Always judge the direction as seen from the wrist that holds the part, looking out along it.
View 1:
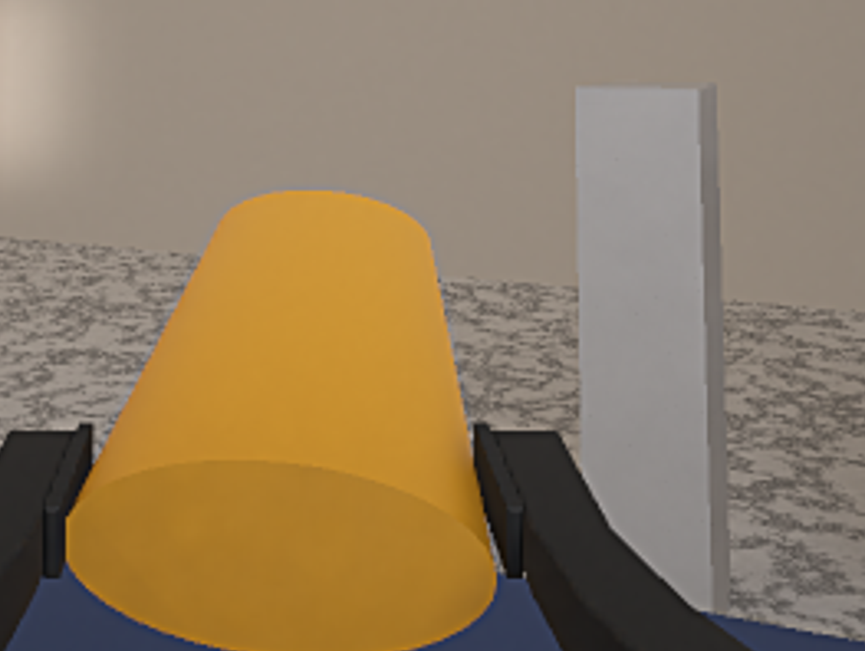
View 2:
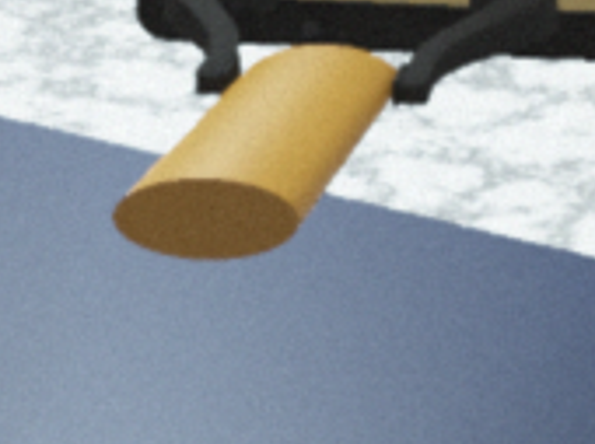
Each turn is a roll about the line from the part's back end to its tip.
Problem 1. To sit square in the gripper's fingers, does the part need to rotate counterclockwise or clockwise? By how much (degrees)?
counterclockwise, 3.8°
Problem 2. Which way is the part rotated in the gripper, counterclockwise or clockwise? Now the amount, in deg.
clockwise, 3.8°
